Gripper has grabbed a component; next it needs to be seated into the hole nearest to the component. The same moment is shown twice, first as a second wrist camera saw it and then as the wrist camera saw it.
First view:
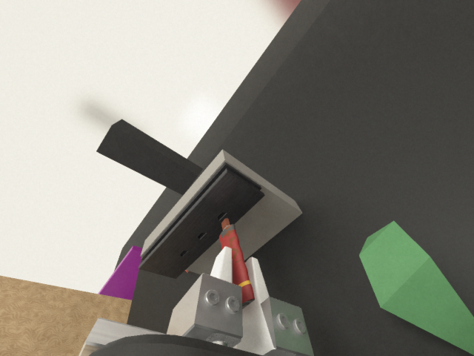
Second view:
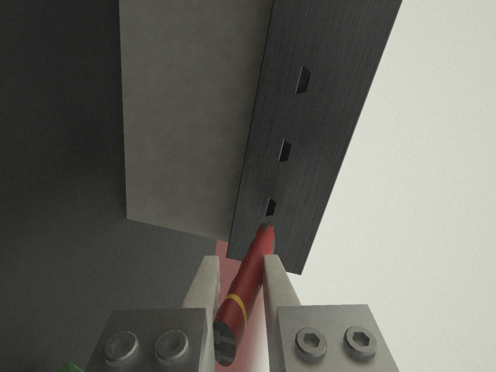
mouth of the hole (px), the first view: (221, 215)
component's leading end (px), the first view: (224, 221)
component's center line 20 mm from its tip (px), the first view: (231, 250)
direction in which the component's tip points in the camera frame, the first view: [-0.24, -0.64, 0.73]
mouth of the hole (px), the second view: (270, 208)
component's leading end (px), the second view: (270, 229)
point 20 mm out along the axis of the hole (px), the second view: (266, 242)
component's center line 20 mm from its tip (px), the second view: (255, 265)
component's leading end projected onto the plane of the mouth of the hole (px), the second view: (272, 216)
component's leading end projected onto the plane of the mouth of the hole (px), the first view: (223, 212)
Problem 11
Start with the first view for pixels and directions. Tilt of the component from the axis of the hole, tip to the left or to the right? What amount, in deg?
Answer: left, 5°
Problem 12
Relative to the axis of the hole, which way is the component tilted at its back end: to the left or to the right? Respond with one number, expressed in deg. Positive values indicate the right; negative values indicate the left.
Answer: 5
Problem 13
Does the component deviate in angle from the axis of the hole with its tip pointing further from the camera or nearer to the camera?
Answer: nearer
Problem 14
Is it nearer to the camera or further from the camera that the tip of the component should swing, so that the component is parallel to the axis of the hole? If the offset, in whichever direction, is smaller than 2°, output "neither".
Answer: further
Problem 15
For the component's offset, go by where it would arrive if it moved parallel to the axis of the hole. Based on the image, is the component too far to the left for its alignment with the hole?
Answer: No
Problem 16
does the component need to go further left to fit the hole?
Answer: yes
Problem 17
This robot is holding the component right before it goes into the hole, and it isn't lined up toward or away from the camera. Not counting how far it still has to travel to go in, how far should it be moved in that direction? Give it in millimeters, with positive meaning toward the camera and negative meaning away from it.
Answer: -3 mm
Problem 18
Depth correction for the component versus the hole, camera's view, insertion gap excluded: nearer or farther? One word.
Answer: farther
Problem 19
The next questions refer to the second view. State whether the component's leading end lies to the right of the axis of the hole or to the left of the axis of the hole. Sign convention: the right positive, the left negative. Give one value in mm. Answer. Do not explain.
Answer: 1
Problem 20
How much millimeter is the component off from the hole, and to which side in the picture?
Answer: 1 mm to the right
